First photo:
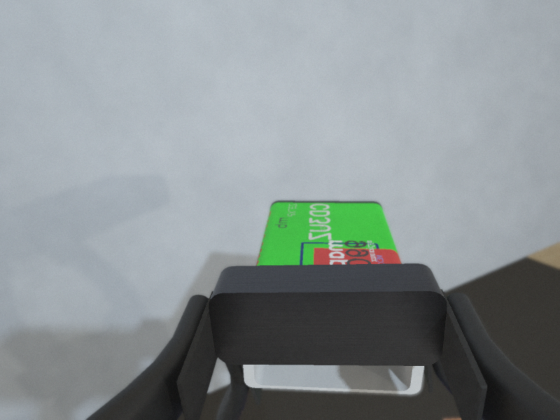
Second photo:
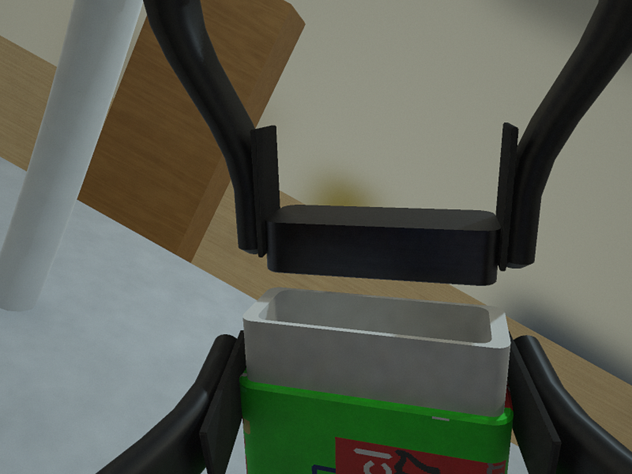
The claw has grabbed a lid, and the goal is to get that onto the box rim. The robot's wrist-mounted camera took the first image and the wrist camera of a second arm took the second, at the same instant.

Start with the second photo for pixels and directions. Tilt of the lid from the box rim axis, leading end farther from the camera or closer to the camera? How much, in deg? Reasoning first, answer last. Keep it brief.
Leading end at (379, 265)
10 mm back along its center line: (379, 230)
If it were straight, that would be at (379, 230)
The difference has a component of 0.1 px farther from the camera
At about 0.98 px/mm, that's 0.1 / 0.98 = 0.1 mm
Its back end leans asin(0.1 / 10) = 1° that way, so its leading end points closer to the camera
=> 1 deg closer

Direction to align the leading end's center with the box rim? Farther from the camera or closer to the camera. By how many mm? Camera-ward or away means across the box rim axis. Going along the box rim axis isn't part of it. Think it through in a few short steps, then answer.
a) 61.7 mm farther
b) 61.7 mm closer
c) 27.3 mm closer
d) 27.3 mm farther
The second photo: leading end at (379, 265), box rim at (372, 313)
The first photo: leading end at (324, 299), box rim at (331, 367)
Let g be the gap along the axis, d the offset away from the second photo's camera, and s the offset to the right in the second photo
s ≈ 1.4 mm
In the second photo it looks 13.2 mm out along the axis: 0.91 g + 0.42 d = 13.2
In the first photo it looks -18.4 mm out along the axis: 0.69 g - 0.72 d - 0.07 s = -18.4
Solving: g = 1.9 mm, d = 27.3 mm
=> c

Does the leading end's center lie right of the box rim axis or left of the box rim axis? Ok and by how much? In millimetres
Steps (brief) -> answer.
Leading end at (379, 265), box rim at (372, 313)
Gap along the axis ≈ 1.9 mm
Pushed straight on, it lands at (379, 271)
Its miss has a component of 5.8 px right
Scale that way ≈ 4.02 px/mm
Offset = 5.8 / 4.02 = 1.4 mm
=> 1.4 mm right

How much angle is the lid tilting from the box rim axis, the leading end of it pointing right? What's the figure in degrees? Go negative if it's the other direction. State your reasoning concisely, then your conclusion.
Leading end at (379, 265)
10 mm back along its center line: (379, 230)
If it were straight, that would be at (379, 230)
The difference has a component of 0.1 px right
At about 3.73 px/mm, that's 0.1 / 3.73 = 0.0 mm
Its back end leans asin(0.0 / 10) = 0° that way
=> 0

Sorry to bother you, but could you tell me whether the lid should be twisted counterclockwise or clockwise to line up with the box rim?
Clockwise

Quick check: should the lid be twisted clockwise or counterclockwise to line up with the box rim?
clockwise
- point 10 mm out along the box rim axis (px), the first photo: (332, 391)
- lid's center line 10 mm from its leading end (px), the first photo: (324, 320)
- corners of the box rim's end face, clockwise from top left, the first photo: (241, 338), (427, 345), (420, 394), (244, 387)
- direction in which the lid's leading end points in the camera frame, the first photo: [0.08, -0.39, 0.92]
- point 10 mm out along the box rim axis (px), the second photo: (373, 271)
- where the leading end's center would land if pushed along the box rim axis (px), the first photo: (324, 295)

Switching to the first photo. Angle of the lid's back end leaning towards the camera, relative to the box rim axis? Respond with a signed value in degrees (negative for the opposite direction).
1

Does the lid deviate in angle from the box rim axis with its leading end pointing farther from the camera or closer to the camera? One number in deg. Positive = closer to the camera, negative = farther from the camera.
-1

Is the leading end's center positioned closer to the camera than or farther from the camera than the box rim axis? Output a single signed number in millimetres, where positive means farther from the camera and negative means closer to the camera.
-27.1
